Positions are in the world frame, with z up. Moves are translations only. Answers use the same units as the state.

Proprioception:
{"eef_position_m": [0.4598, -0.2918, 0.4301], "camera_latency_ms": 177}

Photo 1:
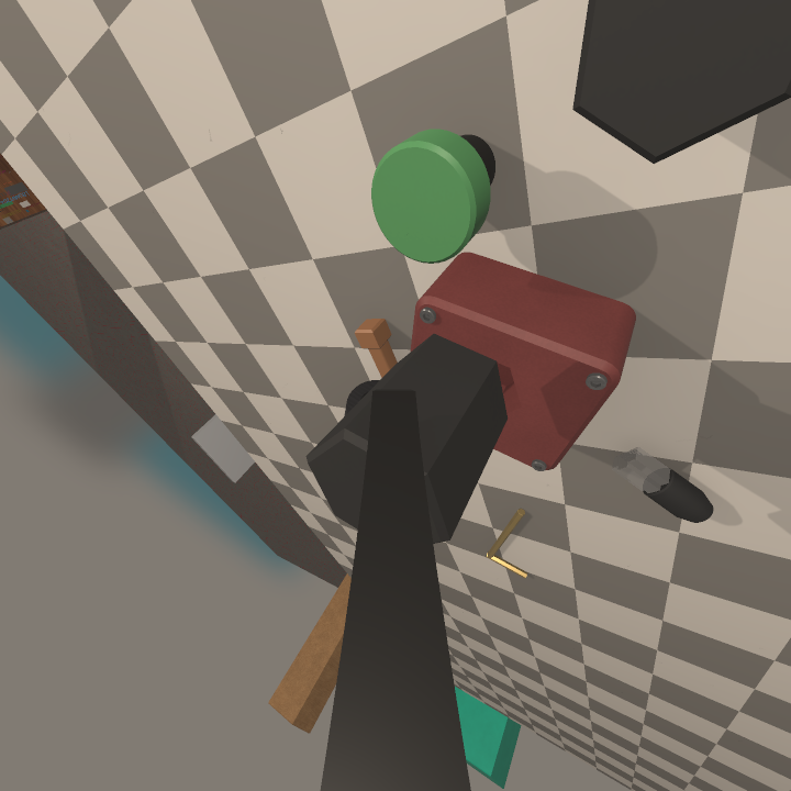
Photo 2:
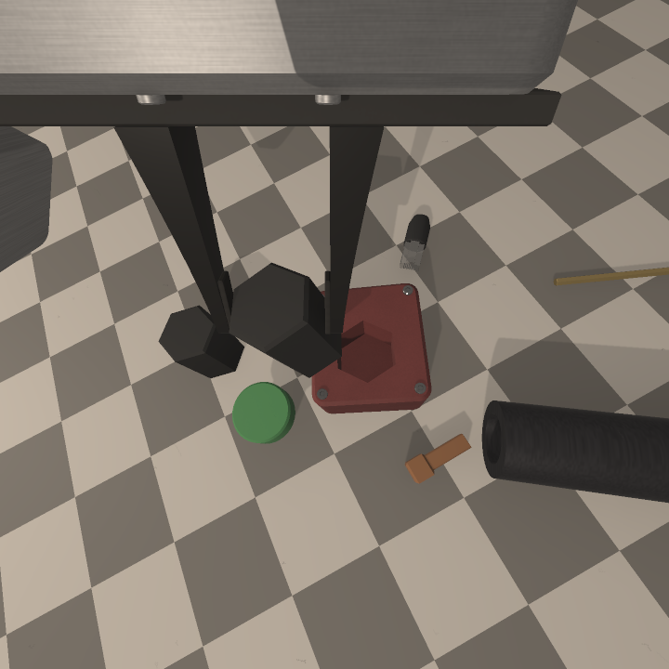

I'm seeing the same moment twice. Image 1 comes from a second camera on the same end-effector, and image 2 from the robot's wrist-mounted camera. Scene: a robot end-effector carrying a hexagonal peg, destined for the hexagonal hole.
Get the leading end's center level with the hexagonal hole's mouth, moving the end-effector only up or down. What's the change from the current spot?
[0.0000, 0.0000, -0.0240]

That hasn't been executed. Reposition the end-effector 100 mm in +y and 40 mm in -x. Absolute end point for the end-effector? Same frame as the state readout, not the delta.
[0.4198, -0.1918, 0.4301]
